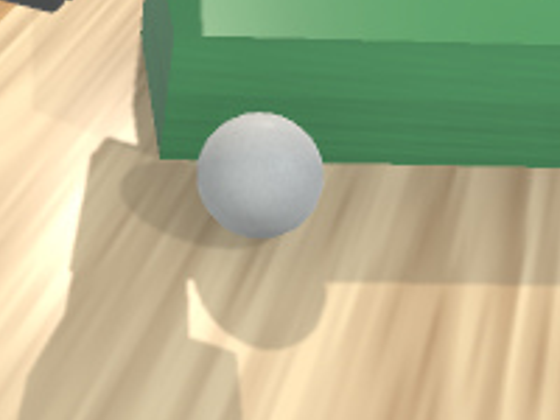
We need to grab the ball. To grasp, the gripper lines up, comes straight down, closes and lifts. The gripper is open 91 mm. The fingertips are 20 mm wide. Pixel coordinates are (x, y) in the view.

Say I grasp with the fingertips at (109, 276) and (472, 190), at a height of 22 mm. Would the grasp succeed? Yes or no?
No
